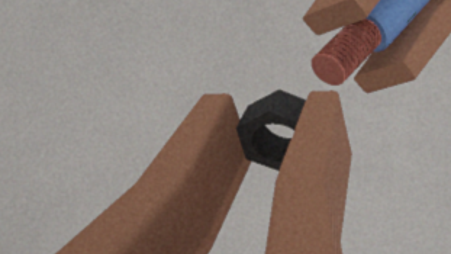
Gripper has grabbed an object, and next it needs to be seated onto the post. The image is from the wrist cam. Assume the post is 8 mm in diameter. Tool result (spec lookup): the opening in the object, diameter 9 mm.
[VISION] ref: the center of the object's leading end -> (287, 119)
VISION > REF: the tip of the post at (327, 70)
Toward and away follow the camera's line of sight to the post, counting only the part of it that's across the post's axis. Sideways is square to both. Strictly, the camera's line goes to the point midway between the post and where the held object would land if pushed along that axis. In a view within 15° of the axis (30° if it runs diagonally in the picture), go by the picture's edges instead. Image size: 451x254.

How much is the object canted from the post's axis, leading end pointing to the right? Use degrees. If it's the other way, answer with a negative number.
-14
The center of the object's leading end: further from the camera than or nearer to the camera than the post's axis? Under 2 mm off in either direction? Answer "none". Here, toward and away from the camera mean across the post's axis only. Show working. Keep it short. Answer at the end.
Leading end at (287, 119), post at (327, 70)
Gap along the axis ≈ 12.5 mm
Pushed straight on, it lands at (325, 81)
Its miss has a component of 9.4 px further from the camera
Scale that way ≈ 3.18 px/mm
Offset = 9.4 / 3.18 = 3.0 mm
=> Further
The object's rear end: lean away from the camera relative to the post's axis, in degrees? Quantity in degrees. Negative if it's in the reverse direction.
-16
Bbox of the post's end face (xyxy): [310, 54, 344, 86]
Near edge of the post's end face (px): (336, 61)
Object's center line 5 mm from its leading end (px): (280, 137)
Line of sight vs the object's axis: 42 degrees
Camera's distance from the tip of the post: 13.2 cm
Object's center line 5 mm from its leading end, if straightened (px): (271, 137)
